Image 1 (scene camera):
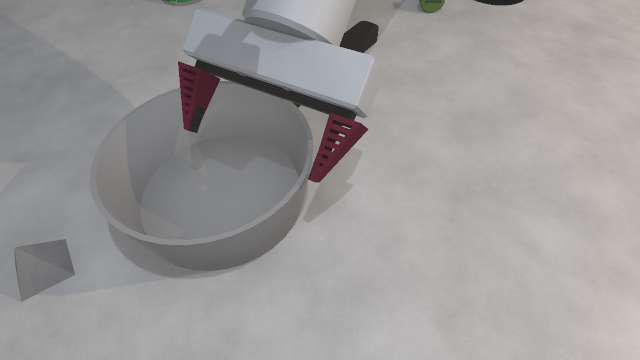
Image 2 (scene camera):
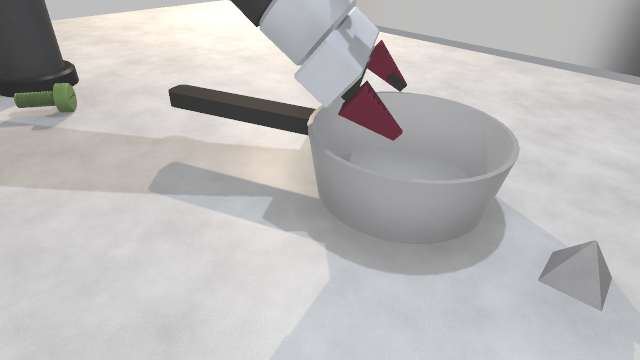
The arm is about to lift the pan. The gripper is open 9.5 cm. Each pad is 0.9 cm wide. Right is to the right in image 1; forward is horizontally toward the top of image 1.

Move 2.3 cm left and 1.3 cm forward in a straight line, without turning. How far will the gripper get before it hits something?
About 0.6 cm
